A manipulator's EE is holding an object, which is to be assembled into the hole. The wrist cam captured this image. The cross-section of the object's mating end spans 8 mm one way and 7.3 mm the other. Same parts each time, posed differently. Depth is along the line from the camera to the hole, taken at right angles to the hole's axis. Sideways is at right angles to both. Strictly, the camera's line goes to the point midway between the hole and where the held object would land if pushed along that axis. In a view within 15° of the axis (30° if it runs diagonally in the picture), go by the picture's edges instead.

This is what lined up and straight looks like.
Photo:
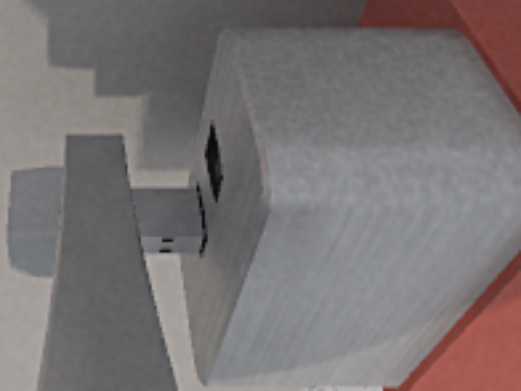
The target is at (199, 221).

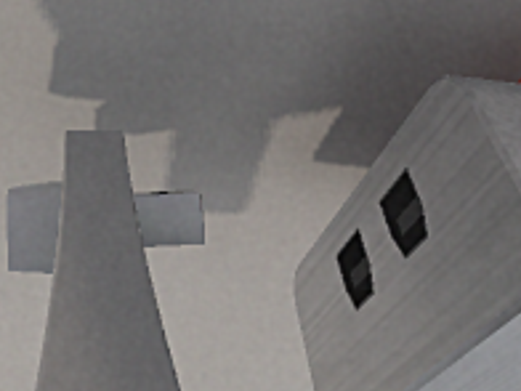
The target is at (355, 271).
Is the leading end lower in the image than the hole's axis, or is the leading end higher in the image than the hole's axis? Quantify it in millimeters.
higher, 5 mm

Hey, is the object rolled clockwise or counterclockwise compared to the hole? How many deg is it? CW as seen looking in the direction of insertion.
clockwise, 32 degrees

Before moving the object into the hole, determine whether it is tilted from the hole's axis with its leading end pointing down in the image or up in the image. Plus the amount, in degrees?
up, 9 degrees
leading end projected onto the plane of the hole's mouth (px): (339, 232)

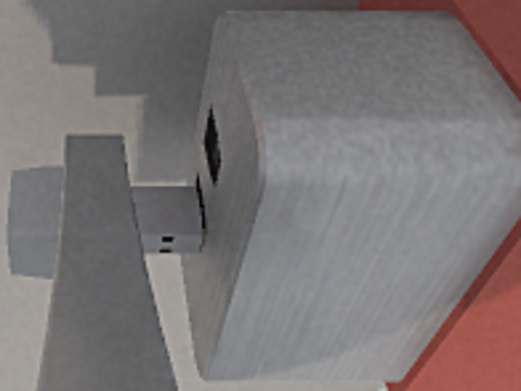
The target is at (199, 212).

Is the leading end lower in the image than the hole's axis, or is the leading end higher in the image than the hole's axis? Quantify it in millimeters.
lower, 1 mm

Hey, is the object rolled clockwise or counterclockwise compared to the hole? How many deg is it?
clockwise, 1 degree

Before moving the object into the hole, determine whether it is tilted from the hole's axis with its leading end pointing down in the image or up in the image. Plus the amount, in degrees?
0 degrees
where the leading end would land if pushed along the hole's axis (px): (199, 221)

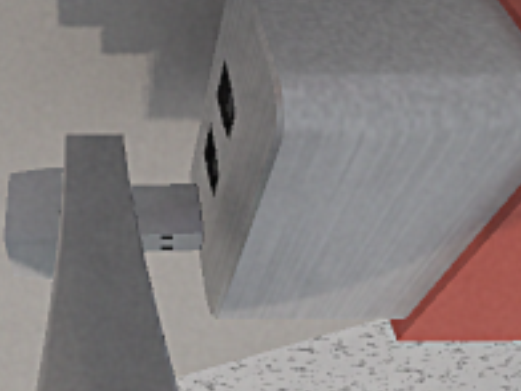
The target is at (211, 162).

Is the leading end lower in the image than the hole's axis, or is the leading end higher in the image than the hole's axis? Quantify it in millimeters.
lower, 8 mm

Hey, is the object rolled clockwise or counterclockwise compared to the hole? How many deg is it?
counterclockwise, 2 degrees

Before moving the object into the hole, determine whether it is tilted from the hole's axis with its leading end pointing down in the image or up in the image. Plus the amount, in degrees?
up, 1 degree
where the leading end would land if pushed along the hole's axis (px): (216, 218)

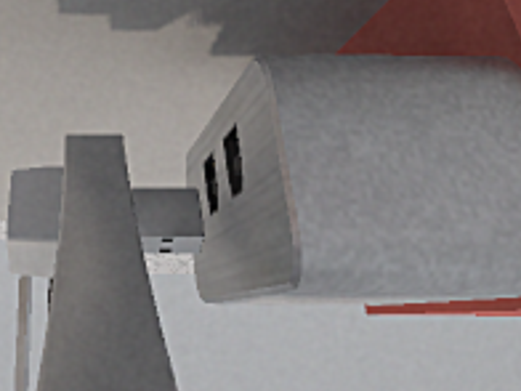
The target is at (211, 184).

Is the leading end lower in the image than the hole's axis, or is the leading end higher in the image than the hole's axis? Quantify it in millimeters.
lower, 6 mm

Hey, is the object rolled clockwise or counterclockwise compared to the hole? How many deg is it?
counterclockwise, 20 degrees

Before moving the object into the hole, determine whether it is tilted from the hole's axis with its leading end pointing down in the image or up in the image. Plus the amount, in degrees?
0 degrees
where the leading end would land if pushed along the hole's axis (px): (214, 222)

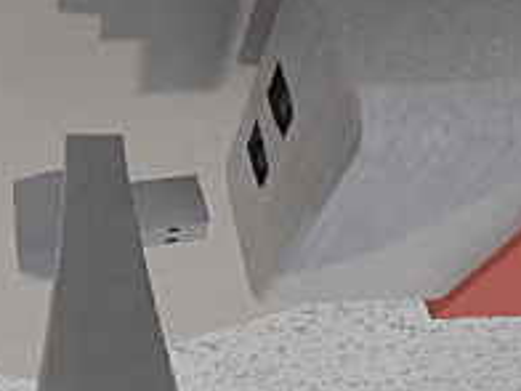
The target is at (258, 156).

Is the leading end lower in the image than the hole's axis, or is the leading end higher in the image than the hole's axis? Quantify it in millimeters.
lower, 8 mm

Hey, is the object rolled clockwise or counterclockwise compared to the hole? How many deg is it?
counterclockwise, 5 degrees

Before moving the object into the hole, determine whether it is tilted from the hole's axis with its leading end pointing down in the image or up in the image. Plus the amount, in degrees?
up, 5 degrees
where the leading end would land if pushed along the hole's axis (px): (264, 206)

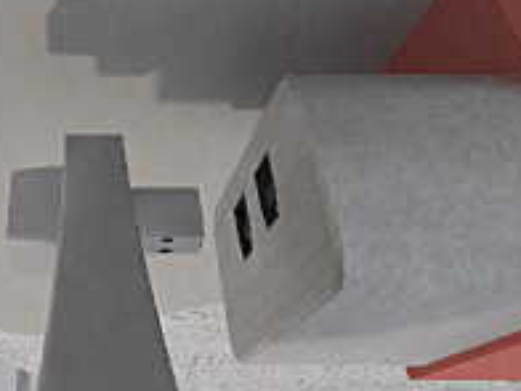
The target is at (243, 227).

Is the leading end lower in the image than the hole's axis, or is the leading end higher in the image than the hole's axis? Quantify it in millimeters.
higher, 1 mm

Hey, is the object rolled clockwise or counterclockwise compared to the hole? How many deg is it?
counterclockwise, 10 degrees

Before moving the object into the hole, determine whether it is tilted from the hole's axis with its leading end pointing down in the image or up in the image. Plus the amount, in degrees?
0 degrees
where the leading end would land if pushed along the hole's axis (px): (249, 222)

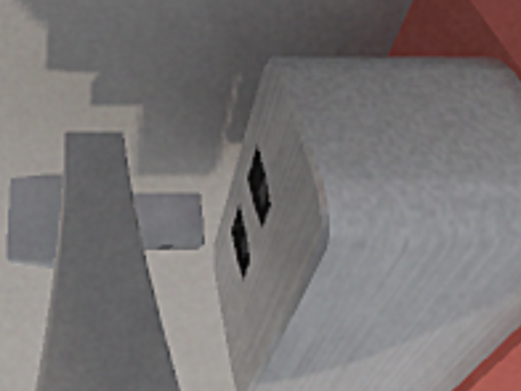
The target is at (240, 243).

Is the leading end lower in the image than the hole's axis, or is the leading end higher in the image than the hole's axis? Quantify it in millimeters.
higher, 3 mm

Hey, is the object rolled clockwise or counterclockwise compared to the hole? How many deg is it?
clockwise, 19 degrees

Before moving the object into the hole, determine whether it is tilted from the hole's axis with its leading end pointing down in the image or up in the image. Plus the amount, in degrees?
0 degrees
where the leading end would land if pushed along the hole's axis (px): (244, 221)
